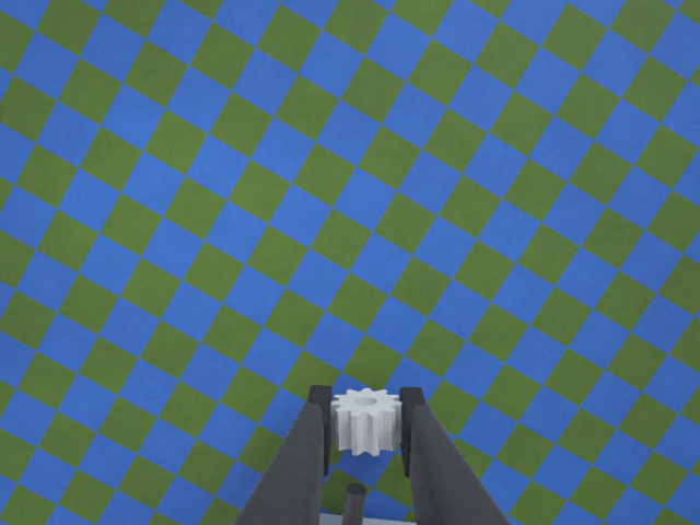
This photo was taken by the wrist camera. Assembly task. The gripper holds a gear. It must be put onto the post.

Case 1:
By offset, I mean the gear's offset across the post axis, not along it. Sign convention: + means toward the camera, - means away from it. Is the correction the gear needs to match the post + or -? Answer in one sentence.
The correction is +.

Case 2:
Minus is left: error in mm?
1.2 mm

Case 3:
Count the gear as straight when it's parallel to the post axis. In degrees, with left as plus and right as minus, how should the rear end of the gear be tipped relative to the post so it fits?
-8°
